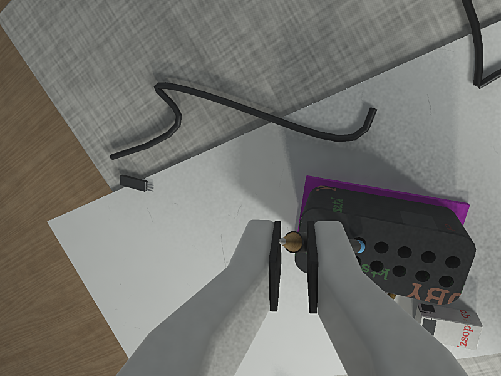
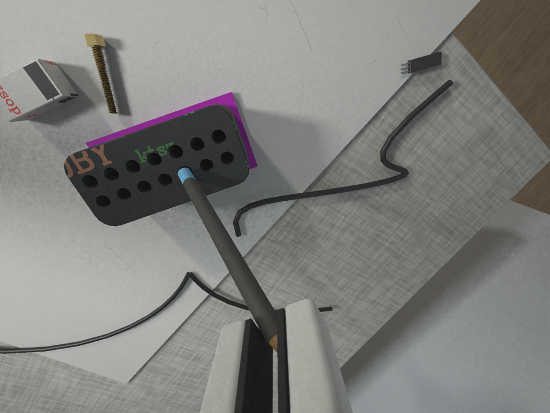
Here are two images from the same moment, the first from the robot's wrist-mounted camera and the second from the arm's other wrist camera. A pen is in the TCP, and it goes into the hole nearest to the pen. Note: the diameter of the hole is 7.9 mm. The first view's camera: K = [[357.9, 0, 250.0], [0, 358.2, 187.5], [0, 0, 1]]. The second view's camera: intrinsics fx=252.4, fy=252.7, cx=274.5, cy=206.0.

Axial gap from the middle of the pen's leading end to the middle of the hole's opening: 2.8 mm
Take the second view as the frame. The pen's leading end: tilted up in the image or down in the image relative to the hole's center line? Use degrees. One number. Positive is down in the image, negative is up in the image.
-18
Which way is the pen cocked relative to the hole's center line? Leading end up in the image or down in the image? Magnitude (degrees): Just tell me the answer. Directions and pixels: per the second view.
Up, 18 deg
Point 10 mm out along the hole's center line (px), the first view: (359, 250)
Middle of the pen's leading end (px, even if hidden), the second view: (184, 172)
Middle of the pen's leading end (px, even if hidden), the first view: (358, 246)
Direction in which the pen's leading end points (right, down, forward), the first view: [0.48, 0.16, 0.87]
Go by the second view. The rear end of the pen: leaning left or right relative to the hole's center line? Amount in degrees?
Right, 24 deg
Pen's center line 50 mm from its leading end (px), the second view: (215, 228)
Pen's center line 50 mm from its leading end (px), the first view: (336, 245)
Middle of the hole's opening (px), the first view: (358, 242)
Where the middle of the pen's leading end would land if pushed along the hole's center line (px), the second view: (185, 171)
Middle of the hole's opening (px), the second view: (185, 172)
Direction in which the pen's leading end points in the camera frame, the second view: [-0.51, -0.59, 0.62]
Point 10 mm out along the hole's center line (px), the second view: (182, 177)
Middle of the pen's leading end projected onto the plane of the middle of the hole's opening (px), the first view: (358, 244)
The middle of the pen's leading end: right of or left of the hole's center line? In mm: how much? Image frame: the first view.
Left, 0.1 mm
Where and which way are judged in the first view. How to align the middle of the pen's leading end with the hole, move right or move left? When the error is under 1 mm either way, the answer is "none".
none
